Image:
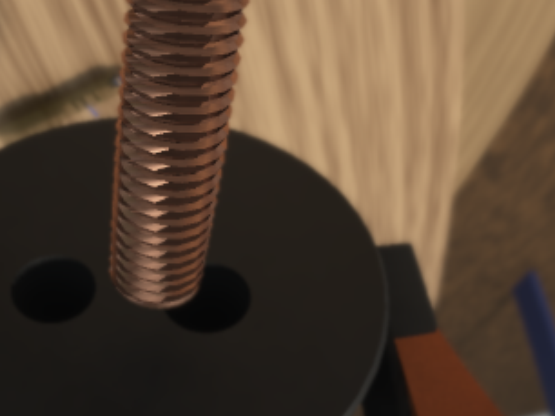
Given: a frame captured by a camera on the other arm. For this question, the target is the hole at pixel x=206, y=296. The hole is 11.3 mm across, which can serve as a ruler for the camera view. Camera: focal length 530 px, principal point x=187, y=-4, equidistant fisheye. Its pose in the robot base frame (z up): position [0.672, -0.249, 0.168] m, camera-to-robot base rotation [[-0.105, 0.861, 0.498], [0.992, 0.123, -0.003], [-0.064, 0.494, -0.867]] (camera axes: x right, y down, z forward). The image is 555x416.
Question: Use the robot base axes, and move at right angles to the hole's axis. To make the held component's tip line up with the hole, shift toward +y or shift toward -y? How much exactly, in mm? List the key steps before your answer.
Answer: Move to the right ≈ 5.8 mm, along [-0.11, 0.99, -0.08]
Move away from the viewer ≈ 3.7 mm, along [0.11, -0.07, -0.99]
y: 5.8 × 0.99 + 3.7 × -0.07 = 5.5 mm
So: +y, 5.5 mm
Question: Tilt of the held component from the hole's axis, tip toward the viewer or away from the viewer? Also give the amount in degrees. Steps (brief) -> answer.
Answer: If it were straight, the held component would be seen about 36° from end-on
It's seen about 42° from end-on
Its rear end leans 42 - 36 = 6° away from the viewer, so its tip points toward the viewer
So: Toward, 6°
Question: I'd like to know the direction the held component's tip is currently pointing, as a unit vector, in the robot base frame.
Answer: [0.98, 0.01, 0.21]
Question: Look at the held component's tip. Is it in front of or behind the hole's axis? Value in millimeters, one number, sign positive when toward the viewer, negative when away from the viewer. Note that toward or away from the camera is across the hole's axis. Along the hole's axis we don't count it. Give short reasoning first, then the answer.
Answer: Tip at x=155, y=276, hole at x=206, y=296
Gap along the axis ≈ 9.6 mm
Pushed straight in, it lands at x=159, y=320
Its miss has a component of 24.1 px toward the viewer
Scale that way ≈ 6.51 px/mm
Offset = 24.1 / 6.51 = 3.7 mm
So: 3.7
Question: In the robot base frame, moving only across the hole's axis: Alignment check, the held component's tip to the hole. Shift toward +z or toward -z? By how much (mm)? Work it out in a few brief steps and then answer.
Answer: Move to the right ≈ 5.8 mm, along [-0.11, 0.99, -0.08]
Move away from the viewer ≈ 3.7 mm, along [0.11, -0.07, -0.99]
z: 5.8 × -0.08 + 3.7 × -0.99 = -4.1 mm
So: -z, 4.1 mm
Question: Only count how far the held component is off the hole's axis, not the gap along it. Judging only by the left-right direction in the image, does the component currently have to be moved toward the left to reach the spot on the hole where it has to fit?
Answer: No
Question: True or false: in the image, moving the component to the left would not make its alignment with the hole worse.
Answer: False
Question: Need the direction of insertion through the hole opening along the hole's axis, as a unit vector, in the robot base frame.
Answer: [0.99, 0.11, 0.10]
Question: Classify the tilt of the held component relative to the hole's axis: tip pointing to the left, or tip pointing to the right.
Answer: Left
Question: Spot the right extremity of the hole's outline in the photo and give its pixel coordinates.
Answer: x=250, y=294
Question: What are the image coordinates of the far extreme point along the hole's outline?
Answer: x=204, y=262
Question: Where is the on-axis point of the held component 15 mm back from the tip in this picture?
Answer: x=167, y=169
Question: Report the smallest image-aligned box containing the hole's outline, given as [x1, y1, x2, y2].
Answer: [161, 262, 251, 332]
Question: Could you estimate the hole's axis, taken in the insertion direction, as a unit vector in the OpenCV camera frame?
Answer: [0.00, 0.92, 0.40]
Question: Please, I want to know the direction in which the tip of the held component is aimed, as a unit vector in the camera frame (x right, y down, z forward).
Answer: [-0.11, 0.95, 0.30]
